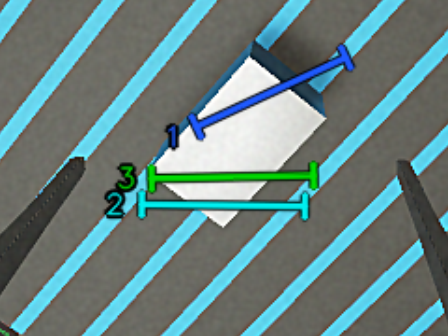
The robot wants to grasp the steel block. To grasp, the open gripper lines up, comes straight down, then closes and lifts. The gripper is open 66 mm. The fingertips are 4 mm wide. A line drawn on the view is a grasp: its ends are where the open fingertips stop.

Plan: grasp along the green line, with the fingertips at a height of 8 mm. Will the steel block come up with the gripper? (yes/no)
no
